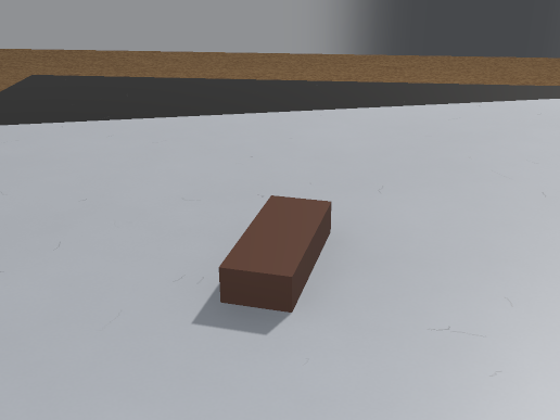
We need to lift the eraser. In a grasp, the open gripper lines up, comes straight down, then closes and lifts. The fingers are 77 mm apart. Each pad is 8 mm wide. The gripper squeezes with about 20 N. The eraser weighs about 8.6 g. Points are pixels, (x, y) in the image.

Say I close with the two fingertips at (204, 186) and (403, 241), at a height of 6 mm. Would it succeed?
No
